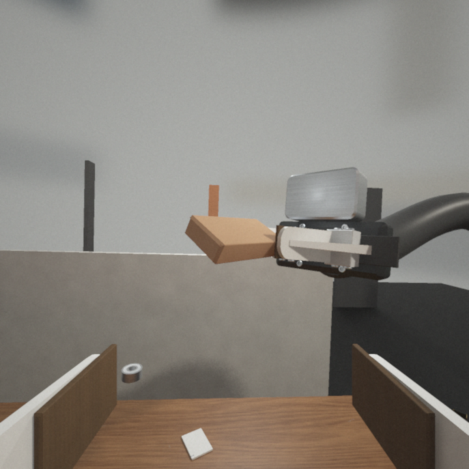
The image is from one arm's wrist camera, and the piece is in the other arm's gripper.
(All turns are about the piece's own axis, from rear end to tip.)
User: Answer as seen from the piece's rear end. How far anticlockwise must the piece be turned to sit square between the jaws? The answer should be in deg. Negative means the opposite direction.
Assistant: -30

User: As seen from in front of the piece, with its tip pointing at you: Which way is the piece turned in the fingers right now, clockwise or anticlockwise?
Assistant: Clockwise

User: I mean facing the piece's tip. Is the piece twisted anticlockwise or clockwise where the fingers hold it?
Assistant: Clockwise
